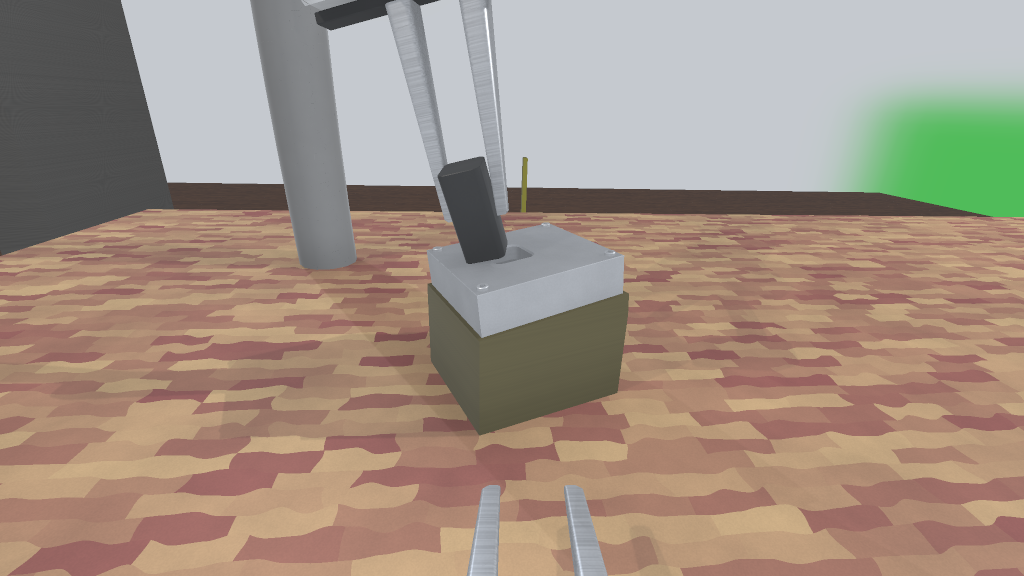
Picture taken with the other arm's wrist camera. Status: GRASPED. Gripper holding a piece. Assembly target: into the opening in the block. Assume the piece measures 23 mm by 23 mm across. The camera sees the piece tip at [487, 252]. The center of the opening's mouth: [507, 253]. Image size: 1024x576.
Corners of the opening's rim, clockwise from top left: [480, 252], [516, 243], [535, 254], [497, 264]
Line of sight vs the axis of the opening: 70°
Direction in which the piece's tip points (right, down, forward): [0.24, 0.83, 0.50]
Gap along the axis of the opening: 2.9 mm
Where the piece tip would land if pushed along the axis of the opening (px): [487, 256]
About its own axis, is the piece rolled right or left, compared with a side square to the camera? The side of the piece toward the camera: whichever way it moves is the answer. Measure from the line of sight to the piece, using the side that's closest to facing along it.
Left
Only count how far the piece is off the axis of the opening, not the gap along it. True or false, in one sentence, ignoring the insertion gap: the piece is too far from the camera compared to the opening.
False, it is not too far from the camera.
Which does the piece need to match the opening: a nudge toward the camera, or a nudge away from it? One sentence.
It needs a nudge away from the camera.
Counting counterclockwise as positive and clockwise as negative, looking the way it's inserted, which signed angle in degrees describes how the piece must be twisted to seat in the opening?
32°
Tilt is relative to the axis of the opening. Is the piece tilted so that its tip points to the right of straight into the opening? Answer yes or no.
yes
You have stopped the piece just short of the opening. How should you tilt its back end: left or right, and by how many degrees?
Right, 10°
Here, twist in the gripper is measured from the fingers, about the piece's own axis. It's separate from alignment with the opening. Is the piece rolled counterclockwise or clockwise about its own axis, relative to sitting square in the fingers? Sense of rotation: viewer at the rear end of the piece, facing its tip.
Counterclockwise
